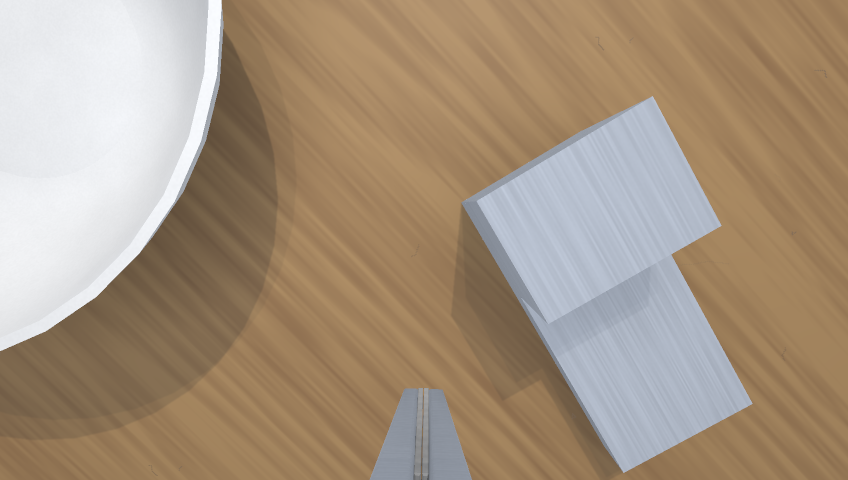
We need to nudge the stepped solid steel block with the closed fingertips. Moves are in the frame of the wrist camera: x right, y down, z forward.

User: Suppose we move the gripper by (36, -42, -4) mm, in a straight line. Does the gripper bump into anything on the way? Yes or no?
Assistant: Yes
